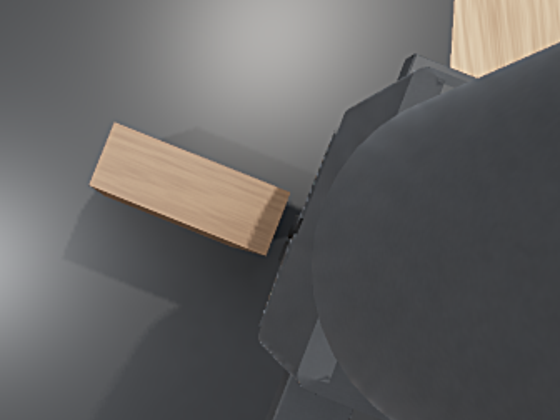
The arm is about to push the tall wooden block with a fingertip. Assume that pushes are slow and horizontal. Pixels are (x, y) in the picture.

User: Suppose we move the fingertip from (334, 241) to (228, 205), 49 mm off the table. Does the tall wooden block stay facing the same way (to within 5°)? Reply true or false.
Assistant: true
